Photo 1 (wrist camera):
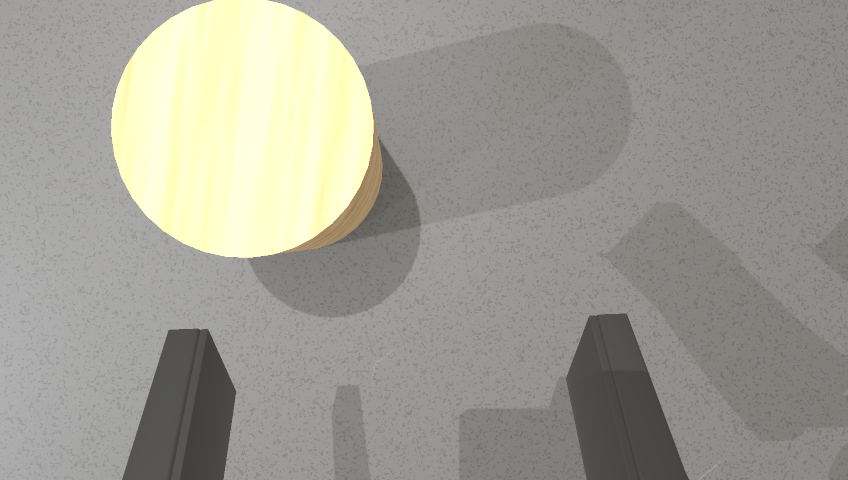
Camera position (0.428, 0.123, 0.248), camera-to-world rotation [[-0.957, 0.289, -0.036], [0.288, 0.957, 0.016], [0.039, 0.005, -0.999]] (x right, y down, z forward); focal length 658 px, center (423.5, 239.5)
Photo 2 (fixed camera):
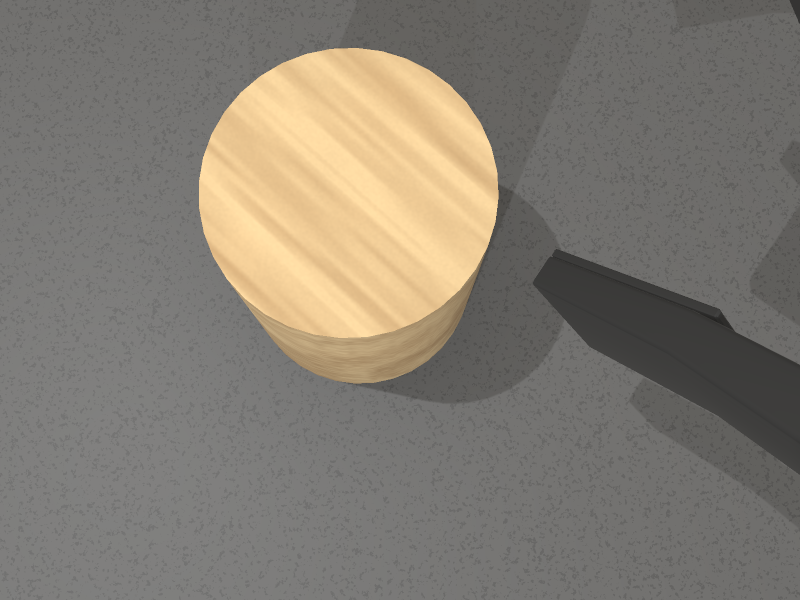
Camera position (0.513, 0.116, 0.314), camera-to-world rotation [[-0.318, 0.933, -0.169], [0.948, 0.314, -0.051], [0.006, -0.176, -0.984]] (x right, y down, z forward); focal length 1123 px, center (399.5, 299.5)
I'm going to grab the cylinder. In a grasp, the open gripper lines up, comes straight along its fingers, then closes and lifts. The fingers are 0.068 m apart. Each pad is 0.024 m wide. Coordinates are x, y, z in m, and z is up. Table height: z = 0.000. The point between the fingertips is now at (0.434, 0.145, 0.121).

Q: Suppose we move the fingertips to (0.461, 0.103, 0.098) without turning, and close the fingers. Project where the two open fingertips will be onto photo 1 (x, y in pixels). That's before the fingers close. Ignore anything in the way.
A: (76, 200) and (380, 192)

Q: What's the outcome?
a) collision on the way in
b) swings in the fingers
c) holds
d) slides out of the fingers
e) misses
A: d
